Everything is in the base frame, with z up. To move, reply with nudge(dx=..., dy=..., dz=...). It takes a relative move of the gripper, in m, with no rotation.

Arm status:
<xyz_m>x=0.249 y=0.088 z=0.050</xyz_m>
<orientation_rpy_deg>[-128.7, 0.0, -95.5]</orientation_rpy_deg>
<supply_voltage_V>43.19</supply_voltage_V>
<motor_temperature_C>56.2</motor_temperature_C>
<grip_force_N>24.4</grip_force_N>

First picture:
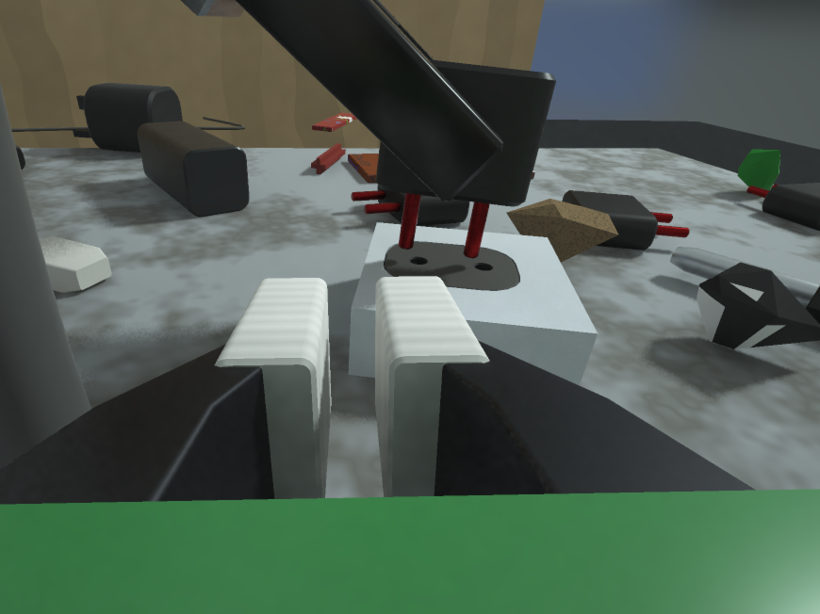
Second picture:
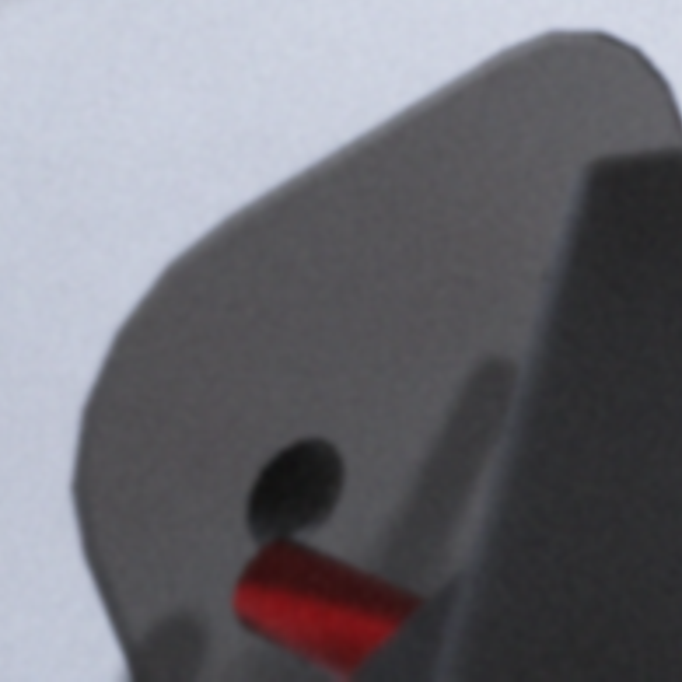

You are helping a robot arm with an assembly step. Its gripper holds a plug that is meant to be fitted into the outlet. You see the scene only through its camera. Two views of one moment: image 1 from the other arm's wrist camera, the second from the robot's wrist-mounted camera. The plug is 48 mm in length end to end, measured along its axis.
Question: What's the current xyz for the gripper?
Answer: x=0.249 y=0.088 z=0.050
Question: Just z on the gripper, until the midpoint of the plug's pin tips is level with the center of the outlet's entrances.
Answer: nudge(dx=0.000, dy=0.000, dz=-0.003)
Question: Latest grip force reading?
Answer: 24.4 N
